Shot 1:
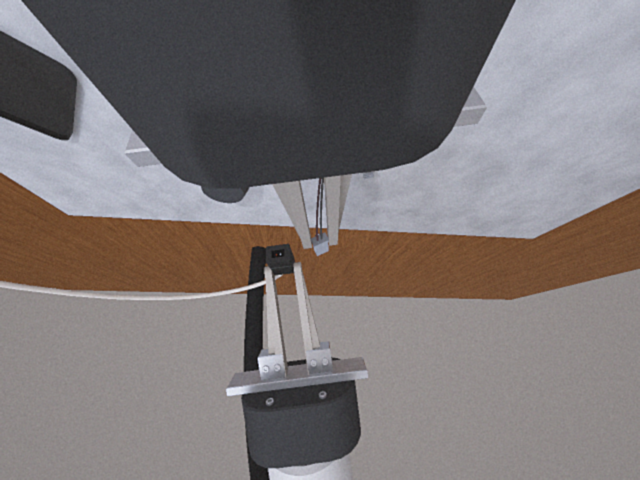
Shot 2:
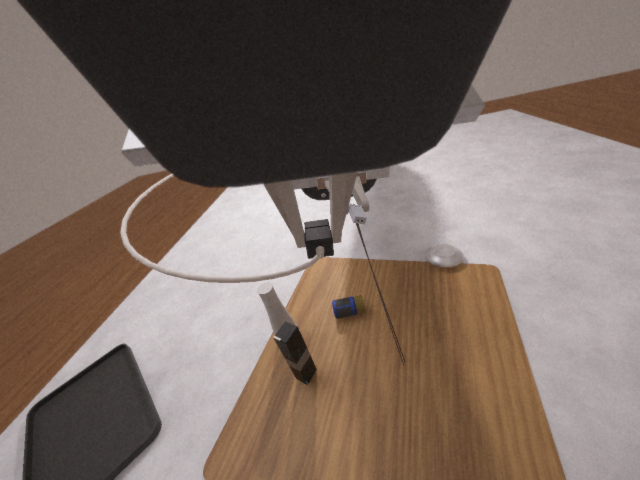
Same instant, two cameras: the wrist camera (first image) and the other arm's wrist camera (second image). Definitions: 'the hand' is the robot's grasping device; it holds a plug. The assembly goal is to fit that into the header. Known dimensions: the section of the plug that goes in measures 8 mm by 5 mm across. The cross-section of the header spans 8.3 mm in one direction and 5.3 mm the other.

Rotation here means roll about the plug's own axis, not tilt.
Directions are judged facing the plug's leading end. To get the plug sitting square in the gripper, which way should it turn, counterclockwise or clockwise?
Counterclockwise

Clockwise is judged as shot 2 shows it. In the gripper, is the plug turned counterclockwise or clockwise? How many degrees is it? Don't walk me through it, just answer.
Clockwise, 18°

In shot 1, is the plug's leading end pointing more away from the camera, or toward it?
Away
